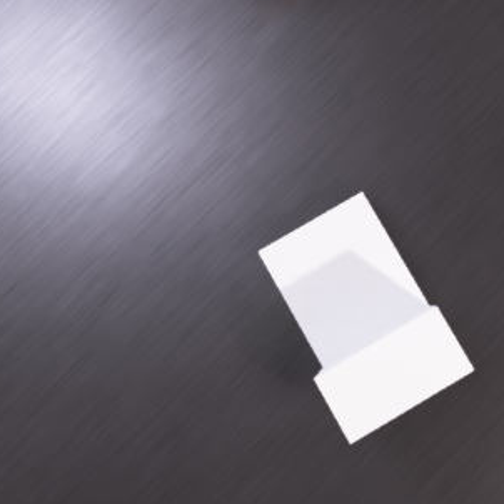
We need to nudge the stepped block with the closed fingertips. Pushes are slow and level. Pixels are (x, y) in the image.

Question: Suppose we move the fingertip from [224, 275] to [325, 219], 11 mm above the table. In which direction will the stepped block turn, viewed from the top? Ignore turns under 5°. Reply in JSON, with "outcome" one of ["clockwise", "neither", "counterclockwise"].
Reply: {"outcome": "clockwise"}
